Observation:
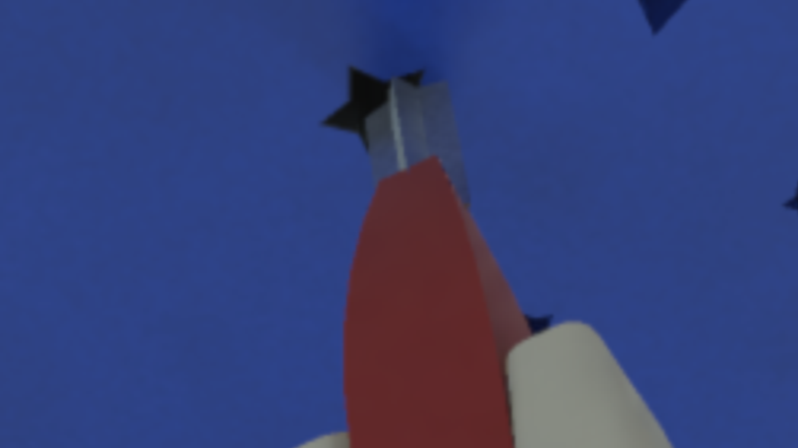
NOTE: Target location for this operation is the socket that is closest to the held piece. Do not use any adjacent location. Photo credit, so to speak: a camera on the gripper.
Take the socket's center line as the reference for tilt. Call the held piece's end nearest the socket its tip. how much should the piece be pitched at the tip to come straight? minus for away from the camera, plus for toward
+2°
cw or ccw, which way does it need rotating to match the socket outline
ccw
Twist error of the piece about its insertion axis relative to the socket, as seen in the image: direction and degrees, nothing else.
clockwise 4°
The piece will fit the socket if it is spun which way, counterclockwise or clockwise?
counterclockwise
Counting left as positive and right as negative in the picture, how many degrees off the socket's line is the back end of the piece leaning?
-2°
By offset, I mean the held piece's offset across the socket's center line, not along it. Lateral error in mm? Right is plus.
1.7 mm
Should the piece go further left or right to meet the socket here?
left
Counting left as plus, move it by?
1.7 mm
